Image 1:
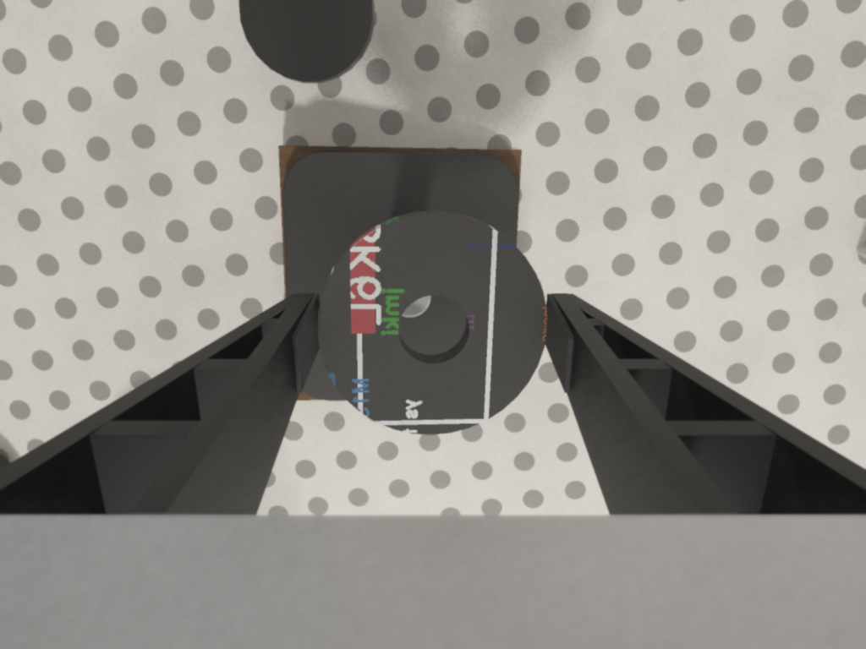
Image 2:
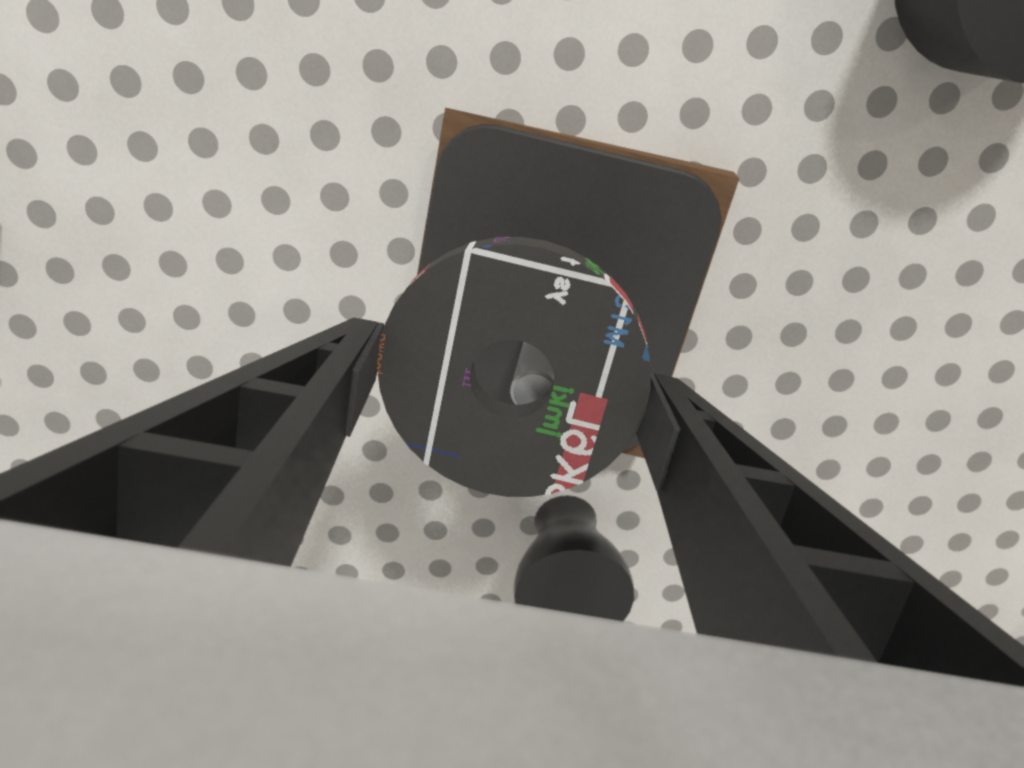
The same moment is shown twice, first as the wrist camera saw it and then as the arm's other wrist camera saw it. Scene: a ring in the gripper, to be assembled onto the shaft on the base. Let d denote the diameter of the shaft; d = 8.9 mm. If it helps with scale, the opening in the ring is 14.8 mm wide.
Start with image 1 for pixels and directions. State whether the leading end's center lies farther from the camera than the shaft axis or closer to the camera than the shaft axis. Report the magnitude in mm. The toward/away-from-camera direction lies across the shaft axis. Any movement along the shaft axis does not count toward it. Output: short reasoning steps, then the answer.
Image 1: leading end at [431, 322], shaft at [410, 298]
Image 2: leading end at [514, 367], shaft at [533, 393]
Let g be the gap along the axis, d the offset away from image 1's camera, and s the offset to the right in image 1
s ≈ 2.7 mm
In image 1 it looks 6.3 mm out along the axis: 0.24 g + 0.97 d - 0.04 s = 6.3
In image 2 it looks -3.9 mm out along the axis: 0.44 g - 0.86 d + 0.26 s = -3.9
Solving: g = 1.7 mm, d = 6.2 mm
Answer: farther, 6.2 mm
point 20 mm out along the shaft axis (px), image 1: [418, 323]
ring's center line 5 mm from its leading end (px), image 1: [433, 329]
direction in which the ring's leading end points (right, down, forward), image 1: [-0.09, -0.29, 0.95]
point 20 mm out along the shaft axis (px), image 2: [522, 446]
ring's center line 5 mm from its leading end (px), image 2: [512, 378]
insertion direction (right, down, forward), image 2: [0.12, -0.42, 0.90]
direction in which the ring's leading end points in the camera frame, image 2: [0.10, -0.40, 0.91]
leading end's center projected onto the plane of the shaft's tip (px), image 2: [515, 363]
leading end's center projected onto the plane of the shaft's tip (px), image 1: [431, 320]
